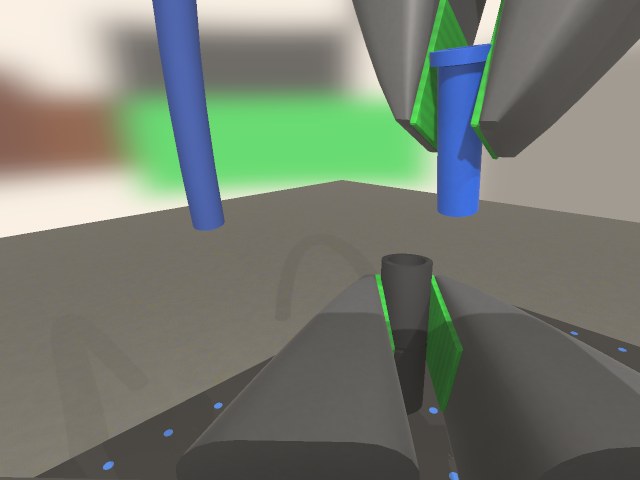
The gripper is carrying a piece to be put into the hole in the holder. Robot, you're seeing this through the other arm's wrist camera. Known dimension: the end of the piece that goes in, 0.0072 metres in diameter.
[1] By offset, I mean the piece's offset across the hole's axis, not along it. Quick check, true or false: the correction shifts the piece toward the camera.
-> False
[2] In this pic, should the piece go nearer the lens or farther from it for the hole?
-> Farther
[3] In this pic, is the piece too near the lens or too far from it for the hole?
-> Too near
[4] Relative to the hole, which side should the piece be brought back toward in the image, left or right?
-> Left
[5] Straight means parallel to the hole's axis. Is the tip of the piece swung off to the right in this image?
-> Yes.
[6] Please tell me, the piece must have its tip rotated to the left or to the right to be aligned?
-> To the left.
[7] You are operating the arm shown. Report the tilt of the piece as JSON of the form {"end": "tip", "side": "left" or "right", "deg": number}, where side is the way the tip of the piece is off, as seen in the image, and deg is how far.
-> {"end": "tip", "side": "right", "deg": 4}
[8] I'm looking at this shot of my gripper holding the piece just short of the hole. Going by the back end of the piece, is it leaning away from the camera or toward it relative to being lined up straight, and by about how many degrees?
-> Toward the camera, 15°
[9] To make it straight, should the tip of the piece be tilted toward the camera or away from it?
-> The tip should be tilted 15° toward the camera.
